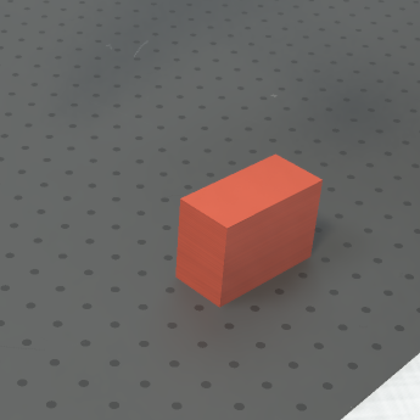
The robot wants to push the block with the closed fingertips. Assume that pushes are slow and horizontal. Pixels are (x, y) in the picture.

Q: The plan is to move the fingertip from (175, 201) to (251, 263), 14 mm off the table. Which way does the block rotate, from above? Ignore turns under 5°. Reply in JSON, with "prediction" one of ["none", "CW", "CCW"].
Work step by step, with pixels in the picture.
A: In the picture, it goes mostly right.
The center of mass is at (248, 229). Projected to the push's height, it's at (247, 240).
The push's line passes below the center of mass.
Pushing right, below the center of mass, turns it counterclockwise.
Answer: {"prediction": "CCW"}
